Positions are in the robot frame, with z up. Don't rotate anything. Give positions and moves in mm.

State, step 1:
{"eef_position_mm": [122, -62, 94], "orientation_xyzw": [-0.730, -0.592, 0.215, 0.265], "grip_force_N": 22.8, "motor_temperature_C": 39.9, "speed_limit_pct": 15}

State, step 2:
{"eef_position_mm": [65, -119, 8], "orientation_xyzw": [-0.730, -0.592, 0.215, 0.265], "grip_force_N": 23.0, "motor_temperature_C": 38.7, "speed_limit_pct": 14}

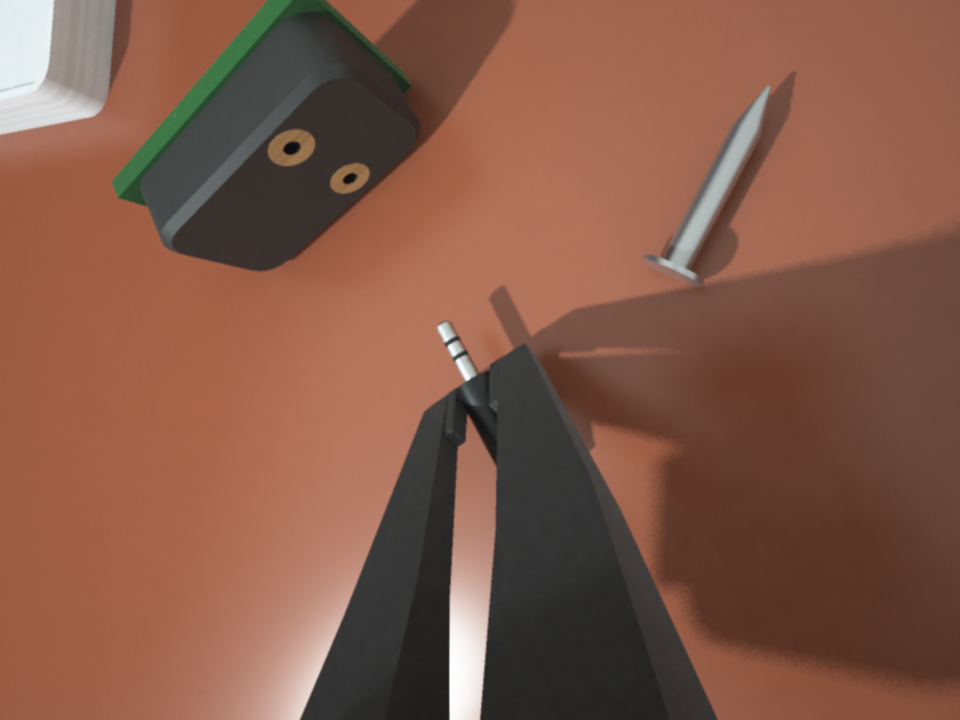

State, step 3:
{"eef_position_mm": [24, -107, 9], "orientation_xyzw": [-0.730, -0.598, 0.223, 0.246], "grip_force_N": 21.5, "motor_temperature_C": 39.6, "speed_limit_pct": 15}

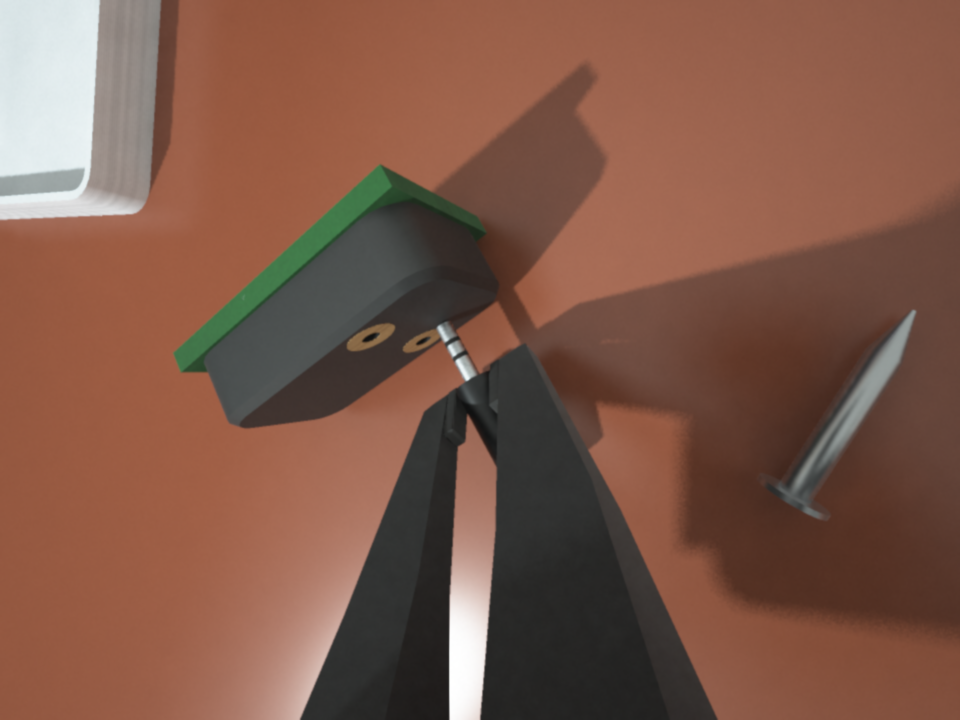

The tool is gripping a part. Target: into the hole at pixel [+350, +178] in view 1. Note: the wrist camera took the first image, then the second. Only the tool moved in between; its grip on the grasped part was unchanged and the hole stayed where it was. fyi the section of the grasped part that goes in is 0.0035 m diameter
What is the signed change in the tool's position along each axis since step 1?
[-98, -45, -85]
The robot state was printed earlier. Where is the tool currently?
[24, -107, 9]
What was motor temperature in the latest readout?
39.6 C
